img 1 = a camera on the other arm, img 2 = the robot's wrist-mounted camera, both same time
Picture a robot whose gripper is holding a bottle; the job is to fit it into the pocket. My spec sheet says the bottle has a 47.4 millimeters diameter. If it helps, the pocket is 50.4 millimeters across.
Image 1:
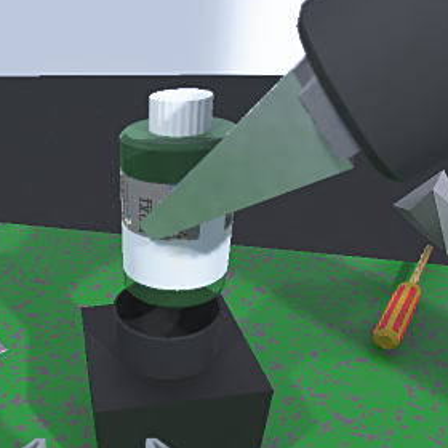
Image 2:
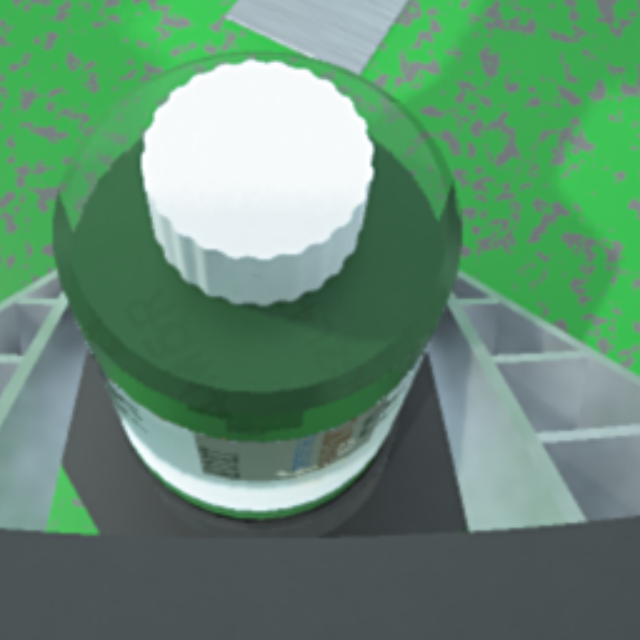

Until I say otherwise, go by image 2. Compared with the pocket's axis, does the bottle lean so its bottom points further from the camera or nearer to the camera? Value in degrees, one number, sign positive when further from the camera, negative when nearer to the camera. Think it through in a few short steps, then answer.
If it were straight, the bottle would be seen about 17° from end-on
It's seen about 17° from end-on
Its rear end leans 17 - 17 = 0°
Answer: 0

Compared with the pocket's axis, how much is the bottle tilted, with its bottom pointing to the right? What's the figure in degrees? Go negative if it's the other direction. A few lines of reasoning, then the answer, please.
Bottom at (257, 389)
50 mm back along its center line: (257, 276)
If it were straight, that would be at (240, 280)
The difference has a component of 17.3 px to the right
At about 7.73 px/mm, that's 17.3 / 7.73 = 2.2 mm
Its rear end leans asin(2.2 / 50) = 3° that way, so its bottom points to the left
Answer: -3

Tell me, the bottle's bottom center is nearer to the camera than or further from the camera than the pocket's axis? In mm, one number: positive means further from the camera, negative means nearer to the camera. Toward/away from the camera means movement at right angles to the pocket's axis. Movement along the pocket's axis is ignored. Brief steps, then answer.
Image 2: bottom at (257, 389), pocket at (260, 393)
Image 1: bottom at (173, 282), pocket at (166, 305)
Let g be the gap along the axis, d the offset away from image 2's camera, and s the offset to the right in image 2
s ≈ -0.4 mm
In image 2 it looks 0.8 mm out along the axis: 0.28 g + 0.96 d = 0.8
In image 1 it looks 10.6 mm out along the axis: 0.81 g + 0.11 d + 0.57 s = 10.6
Solving: g = 13.8 mm, d = -3.2 mm
Answer: -3.2

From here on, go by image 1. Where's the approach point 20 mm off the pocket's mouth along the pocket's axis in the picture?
(167, 270)

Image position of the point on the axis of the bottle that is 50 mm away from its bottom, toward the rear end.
(177, 178)

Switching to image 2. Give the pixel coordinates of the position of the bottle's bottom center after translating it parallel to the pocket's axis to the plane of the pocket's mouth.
(260, 409)

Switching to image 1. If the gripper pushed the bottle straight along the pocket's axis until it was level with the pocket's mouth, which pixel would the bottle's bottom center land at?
(172, 306)

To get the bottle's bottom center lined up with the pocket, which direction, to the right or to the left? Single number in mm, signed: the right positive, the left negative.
-3.1

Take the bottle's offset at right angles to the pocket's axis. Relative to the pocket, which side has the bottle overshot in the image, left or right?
Right
